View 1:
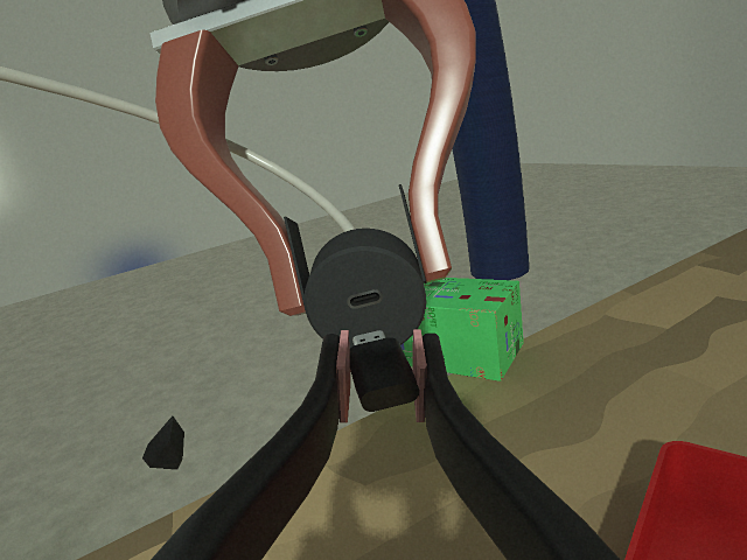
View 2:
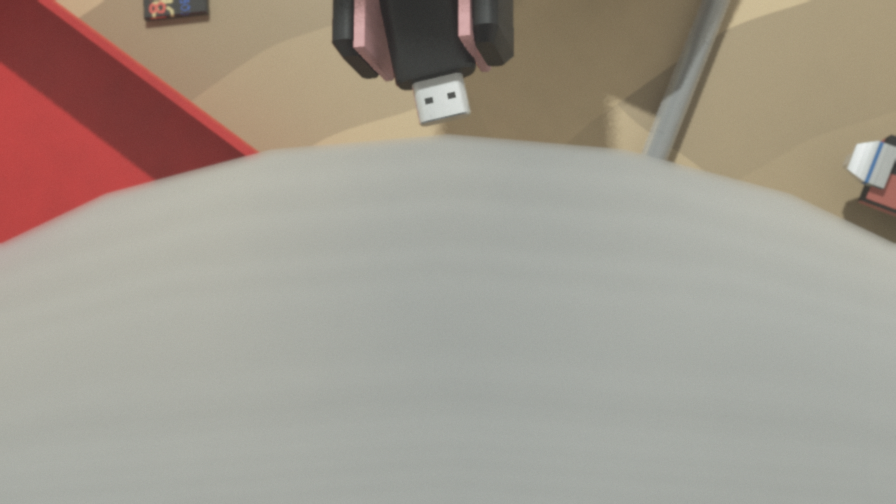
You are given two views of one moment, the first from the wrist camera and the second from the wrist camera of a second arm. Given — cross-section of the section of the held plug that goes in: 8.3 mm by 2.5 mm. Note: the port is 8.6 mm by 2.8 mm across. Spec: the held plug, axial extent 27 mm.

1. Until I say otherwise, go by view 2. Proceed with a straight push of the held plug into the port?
No. Swing the held plug's rear end 11 degrees right, pivoting on its tip. Twist it 7 degrees counterclockwise, as seen from its rear end. Shift the held plug 4.4 mm to the near side. Then push it straight in.
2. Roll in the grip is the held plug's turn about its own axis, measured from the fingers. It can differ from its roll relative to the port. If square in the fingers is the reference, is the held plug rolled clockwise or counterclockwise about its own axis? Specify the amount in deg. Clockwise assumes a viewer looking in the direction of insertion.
8 degrees counterclockwise
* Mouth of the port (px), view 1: (364, 299)
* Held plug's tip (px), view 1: (368, 336)
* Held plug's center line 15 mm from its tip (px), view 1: (379, 367)
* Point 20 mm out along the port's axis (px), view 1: (362, 336)
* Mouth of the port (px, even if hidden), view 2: (444, 194)
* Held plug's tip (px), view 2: (445, 120)
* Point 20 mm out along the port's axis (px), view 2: (444, 68)
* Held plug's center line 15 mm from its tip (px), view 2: (426, 32)
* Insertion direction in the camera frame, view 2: [0.00, 0.99, -0.17]
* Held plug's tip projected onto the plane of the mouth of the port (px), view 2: (445, 200)
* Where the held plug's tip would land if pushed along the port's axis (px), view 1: (369, 312)
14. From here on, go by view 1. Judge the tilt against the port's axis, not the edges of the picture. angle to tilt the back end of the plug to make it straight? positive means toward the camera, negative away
-4°
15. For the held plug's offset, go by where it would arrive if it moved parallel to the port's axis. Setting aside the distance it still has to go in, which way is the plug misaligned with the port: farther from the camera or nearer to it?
Farther
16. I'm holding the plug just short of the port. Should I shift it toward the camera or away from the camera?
I should shift it toward the camera.
